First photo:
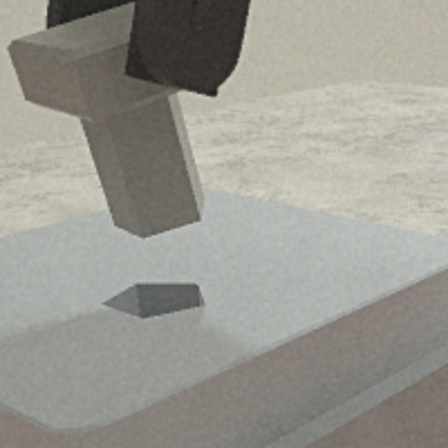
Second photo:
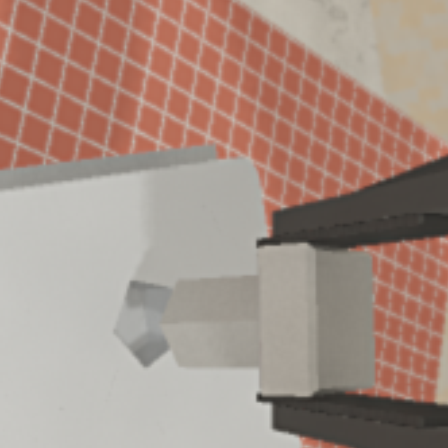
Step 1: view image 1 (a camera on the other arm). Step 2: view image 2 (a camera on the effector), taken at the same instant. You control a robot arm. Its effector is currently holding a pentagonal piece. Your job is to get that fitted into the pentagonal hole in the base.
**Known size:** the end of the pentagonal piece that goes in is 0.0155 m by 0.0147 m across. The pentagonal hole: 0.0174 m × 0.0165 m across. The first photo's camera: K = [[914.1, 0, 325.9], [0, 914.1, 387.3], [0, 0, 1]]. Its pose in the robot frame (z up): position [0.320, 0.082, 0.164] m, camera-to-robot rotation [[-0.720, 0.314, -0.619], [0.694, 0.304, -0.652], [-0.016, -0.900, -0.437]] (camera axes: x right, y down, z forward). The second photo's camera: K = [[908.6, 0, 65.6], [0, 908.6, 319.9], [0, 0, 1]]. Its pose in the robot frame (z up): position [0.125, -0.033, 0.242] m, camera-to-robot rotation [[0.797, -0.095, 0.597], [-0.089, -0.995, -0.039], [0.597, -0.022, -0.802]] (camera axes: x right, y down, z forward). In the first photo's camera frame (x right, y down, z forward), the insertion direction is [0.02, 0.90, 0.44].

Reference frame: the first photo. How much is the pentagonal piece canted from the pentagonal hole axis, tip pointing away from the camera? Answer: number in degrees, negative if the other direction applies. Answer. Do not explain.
6

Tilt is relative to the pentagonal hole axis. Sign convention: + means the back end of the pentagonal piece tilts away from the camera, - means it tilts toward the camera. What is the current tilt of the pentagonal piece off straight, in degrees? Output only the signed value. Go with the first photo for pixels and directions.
-6

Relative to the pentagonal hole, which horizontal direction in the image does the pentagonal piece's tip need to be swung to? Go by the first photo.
Left

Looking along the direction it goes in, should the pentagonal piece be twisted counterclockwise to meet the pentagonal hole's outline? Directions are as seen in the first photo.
Yes.

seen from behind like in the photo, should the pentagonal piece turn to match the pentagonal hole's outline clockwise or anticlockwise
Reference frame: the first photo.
anticlockwise
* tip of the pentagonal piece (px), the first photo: [163, 216]
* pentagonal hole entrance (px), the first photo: [157, 298]
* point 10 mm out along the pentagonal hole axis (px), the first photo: [151, 240]
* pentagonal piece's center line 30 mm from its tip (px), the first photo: [107, 24]
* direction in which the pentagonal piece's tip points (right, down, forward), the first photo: [0.17, 0.82, 0.54]
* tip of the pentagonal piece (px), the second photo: [186, 323]
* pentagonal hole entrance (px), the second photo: [148, 321]
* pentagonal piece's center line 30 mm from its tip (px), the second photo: [346, 319]
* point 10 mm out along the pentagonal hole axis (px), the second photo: [185, 320]
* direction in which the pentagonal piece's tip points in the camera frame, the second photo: [-0.75, 0.02, 0.66]
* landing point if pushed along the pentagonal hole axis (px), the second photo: [137, 325]
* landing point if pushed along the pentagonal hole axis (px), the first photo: [170, 293]
